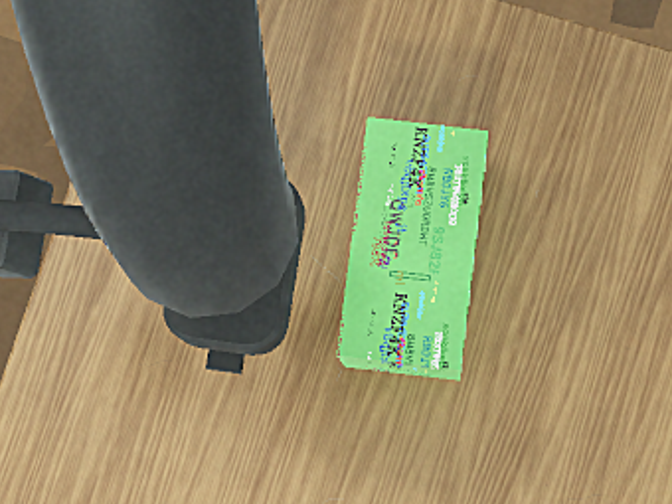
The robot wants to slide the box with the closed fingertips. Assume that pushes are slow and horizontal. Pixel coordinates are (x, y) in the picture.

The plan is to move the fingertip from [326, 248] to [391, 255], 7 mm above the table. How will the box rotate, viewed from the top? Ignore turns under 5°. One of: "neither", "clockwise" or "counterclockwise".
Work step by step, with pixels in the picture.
In the picture, it goes mostly right.
The center of mass is at [414, 252]. Projected to the push's height, it's at [416, 259].
The push's line passes through the center of mass.
Pushing right, through the center of mass, slides it with almost no turn.
Answer: neither
